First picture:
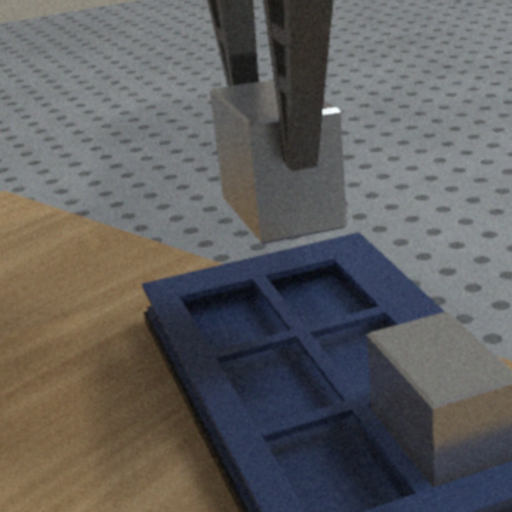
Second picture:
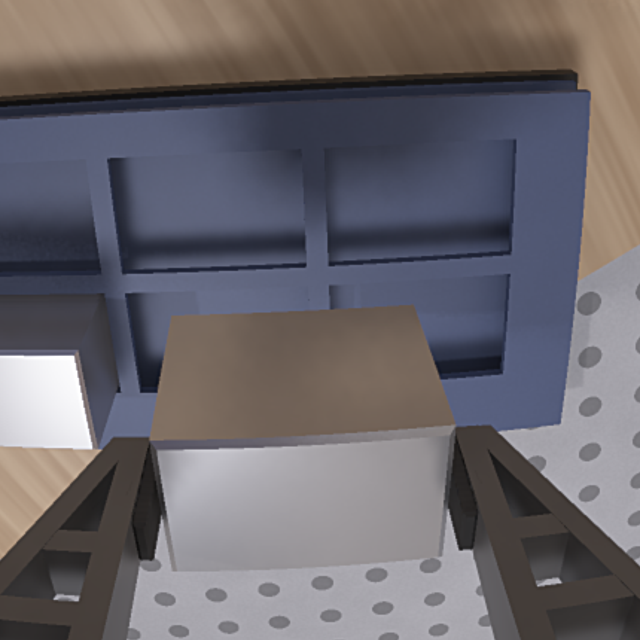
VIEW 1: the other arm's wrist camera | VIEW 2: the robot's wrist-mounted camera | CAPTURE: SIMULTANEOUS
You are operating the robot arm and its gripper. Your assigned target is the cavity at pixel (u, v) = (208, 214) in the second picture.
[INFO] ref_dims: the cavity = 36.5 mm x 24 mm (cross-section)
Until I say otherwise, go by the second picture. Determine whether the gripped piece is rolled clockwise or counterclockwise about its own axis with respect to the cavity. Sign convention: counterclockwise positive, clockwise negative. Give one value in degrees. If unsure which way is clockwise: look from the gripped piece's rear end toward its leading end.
-1
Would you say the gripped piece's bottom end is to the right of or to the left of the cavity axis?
Right
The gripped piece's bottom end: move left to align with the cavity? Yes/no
Yes
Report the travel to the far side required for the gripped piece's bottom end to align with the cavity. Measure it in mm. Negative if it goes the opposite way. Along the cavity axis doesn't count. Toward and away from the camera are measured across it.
-8.5
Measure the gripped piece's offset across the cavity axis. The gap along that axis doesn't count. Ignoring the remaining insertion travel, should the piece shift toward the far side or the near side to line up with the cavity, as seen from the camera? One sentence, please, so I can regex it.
It should shift toward the near side.
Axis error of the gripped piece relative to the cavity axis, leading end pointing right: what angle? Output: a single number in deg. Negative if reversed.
-2
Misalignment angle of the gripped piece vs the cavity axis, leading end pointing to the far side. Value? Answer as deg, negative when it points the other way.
-1
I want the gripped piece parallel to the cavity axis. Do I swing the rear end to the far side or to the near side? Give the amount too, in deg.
Near side, 1°
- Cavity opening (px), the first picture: [277, 378]
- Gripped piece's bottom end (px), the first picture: [282, 213]
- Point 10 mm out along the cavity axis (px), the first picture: [273, 346]
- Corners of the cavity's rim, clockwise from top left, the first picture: [215, 357], [296, 336], [345, 400], [256, 427]
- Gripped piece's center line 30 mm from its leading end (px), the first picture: [272, 98]
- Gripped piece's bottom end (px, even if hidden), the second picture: [295, 372]
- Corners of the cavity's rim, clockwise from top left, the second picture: [107, 158], [301, 149], [306, 267], [122, 274]
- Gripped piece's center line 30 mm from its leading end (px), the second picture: [306, 509]
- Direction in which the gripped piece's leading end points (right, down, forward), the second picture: [-0.05, -0.31, 0.95]
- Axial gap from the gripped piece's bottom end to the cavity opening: 39.0 mm
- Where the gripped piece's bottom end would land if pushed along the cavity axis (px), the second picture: [292, 263]
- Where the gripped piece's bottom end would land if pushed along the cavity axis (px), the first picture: [296, 341]
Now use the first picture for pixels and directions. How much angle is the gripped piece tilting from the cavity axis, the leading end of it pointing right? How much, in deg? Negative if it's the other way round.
-1
